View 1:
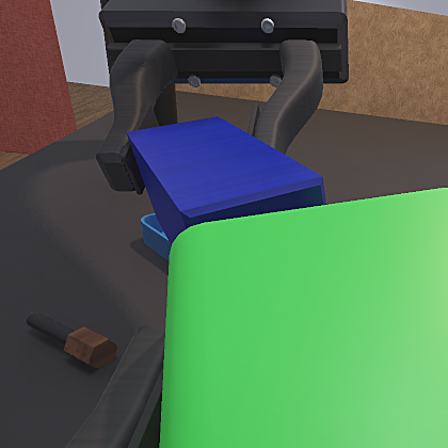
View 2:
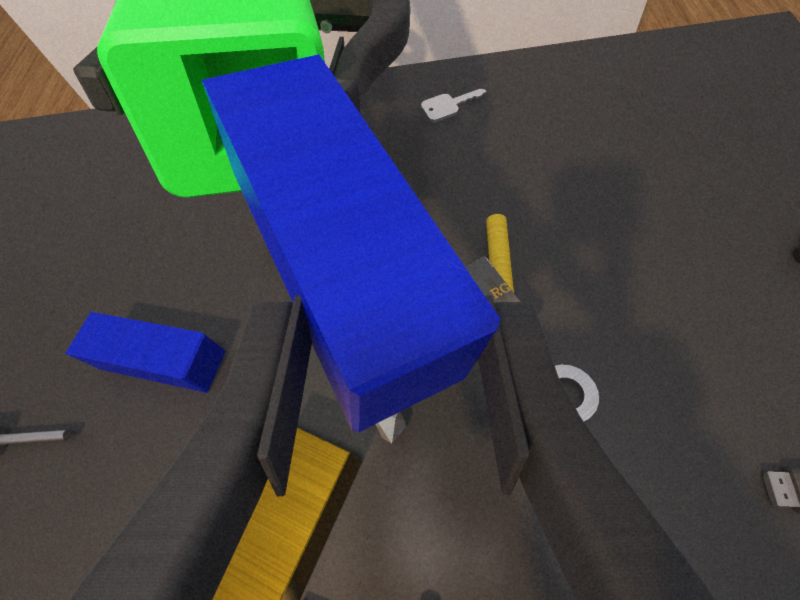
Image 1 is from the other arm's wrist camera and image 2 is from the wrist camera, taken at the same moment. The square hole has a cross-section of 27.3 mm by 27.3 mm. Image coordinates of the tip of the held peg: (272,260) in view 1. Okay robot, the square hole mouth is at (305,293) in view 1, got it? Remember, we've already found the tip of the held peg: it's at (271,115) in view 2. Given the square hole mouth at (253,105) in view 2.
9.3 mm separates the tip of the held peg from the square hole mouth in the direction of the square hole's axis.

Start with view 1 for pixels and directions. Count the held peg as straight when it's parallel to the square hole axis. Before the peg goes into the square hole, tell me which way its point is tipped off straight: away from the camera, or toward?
Toward
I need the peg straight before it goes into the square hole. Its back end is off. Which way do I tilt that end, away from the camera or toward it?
Toward the camera.
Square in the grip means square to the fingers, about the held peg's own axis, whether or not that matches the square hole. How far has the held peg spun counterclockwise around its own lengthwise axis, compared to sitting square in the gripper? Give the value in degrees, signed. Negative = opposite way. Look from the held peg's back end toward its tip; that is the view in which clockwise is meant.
-4.6
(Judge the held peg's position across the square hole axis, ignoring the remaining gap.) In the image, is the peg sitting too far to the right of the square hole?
No
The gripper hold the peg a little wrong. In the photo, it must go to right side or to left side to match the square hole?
Right side
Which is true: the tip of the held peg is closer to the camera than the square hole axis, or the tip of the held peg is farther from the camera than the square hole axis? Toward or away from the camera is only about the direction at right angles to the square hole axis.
Closer
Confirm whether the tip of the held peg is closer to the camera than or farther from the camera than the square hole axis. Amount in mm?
Closer, 2 mm
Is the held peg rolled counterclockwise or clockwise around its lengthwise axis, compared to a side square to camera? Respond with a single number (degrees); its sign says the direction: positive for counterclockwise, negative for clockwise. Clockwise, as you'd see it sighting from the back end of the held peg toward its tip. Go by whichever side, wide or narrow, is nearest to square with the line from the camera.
+27.4
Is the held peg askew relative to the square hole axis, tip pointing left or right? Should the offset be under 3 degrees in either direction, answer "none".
Right
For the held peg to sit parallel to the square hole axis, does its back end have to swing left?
No
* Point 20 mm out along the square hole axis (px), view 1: (289,235)
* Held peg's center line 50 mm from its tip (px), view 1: (208,192)
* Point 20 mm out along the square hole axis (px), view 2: (255,147)
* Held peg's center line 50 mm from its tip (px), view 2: (355,265)
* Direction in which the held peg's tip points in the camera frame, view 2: [-0.46, -0.79, 0.40]
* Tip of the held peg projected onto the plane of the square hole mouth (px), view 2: (269,96)
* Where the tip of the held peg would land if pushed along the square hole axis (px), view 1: (278,289)
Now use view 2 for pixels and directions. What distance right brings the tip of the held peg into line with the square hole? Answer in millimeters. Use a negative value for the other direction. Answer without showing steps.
-4
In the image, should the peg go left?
Yes
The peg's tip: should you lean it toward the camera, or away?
away
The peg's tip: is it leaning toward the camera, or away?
toward
